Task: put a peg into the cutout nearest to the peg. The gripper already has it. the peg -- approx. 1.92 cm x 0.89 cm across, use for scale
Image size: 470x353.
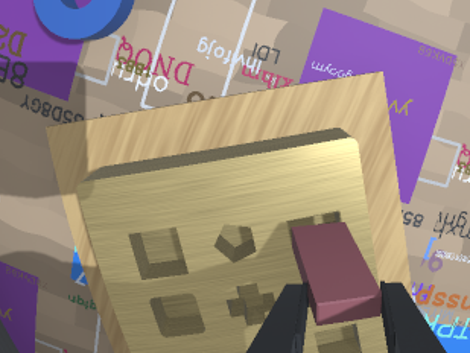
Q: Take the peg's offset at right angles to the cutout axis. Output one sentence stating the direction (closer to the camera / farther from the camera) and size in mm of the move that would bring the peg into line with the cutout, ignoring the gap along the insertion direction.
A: Move it 1.0 mm farther from the camera.
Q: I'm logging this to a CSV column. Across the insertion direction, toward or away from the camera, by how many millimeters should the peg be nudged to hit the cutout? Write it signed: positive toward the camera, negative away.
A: -1.0
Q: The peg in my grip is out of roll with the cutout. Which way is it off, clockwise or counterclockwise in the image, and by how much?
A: Clockwise, by 8°.
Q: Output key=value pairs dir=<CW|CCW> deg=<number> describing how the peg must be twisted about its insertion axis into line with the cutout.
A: dir=CCW deg=8
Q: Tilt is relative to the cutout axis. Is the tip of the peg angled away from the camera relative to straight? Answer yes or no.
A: no
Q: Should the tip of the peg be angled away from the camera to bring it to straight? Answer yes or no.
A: yes
